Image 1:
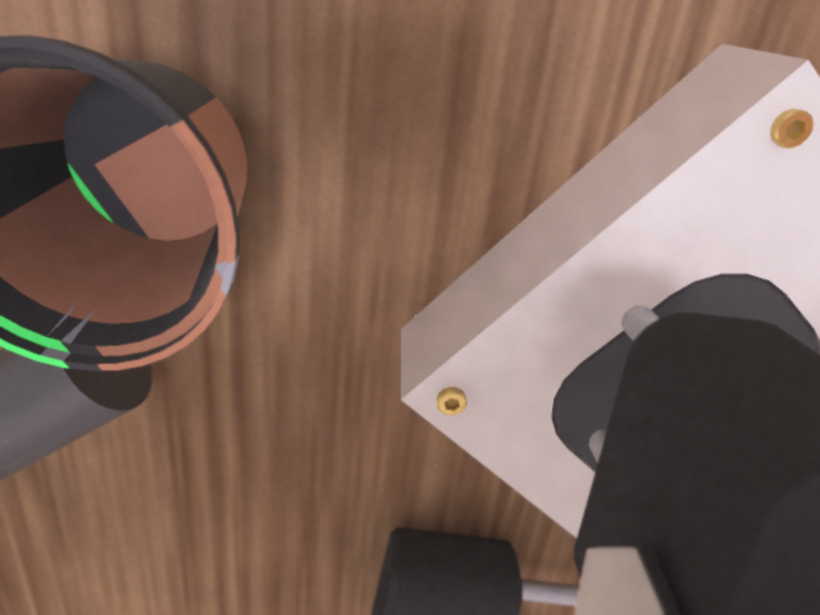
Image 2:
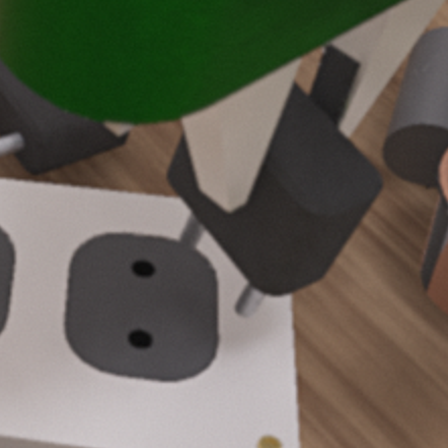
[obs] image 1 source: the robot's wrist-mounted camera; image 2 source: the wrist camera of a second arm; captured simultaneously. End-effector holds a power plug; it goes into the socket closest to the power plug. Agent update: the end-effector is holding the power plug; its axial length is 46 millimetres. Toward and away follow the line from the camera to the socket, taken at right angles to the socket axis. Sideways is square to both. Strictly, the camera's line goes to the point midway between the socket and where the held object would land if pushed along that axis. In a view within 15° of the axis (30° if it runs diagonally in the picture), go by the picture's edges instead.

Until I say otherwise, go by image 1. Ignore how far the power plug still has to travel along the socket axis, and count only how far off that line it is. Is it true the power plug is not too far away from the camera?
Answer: Yes
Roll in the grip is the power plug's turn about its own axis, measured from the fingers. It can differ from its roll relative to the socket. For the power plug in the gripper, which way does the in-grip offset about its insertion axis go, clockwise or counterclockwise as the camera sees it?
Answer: clockwise
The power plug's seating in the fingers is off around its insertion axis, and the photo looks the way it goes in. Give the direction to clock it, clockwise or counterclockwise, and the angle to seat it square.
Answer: counterclockwise, 7.1°
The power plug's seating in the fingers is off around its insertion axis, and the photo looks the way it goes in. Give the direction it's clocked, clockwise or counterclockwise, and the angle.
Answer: clockwise, 7.1°
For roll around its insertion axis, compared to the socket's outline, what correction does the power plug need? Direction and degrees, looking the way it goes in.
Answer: Clockwise 37.5°
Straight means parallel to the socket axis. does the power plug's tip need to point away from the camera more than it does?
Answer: no
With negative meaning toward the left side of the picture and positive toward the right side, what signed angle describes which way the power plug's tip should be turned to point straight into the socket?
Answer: +3.8°
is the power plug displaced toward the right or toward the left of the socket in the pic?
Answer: toward the left
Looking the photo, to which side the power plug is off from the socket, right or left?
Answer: Left
